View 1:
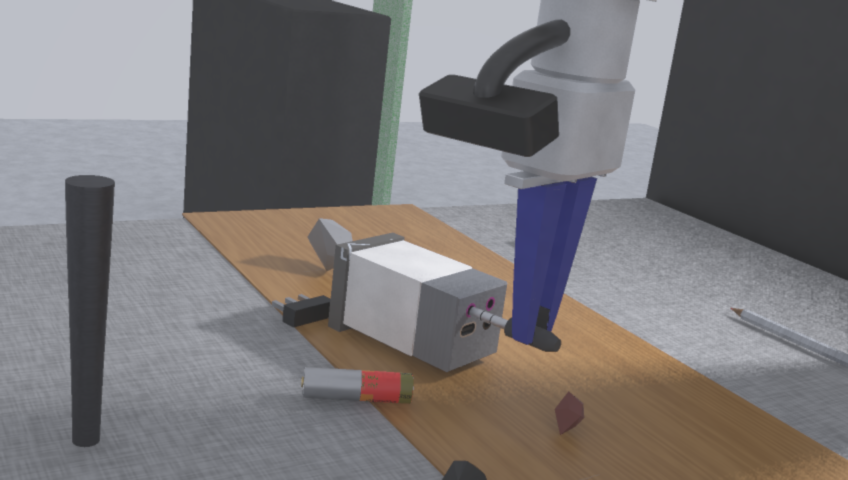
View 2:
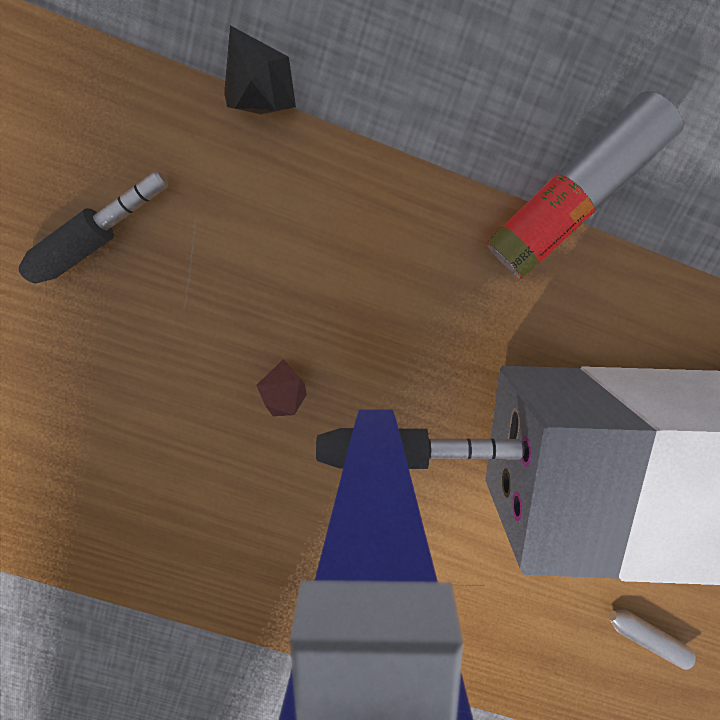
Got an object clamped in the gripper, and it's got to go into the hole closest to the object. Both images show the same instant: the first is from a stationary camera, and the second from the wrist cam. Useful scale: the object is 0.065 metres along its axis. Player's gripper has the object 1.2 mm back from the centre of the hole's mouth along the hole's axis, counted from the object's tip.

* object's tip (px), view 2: (522, 449)
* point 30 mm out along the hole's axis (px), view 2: (430, 448)
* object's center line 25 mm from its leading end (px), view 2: (442, 448)
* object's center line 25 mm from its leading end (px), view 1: (503, 323)
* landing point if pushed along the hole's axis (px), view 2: (526, 449)
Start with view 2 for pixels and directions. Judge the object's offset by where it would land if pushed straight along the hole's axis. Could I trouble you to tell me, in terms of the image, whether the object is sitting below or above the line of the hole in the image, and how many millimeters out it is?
Above, 0.7 mm
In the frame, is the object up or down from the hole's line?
It's up from the line in the frame.
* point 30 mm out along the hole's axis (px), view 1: (508, 326)
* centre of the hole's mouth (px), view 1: (470, 310)
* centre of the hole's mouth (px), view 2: (525, 451)
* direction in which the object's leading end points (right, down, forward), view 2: [1.00, 0.00, -0.03]
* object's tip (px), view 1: (471, 311)
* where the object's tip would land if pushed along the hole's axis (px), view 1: (469, 310)
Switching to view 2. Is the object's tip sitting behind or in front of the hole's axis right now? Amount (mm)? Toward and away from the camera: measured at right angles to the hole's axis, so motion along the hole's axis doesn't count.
in front, 0.4 mm
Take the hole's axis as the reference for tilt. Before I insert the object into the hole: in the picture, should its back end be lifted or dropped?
Lifted
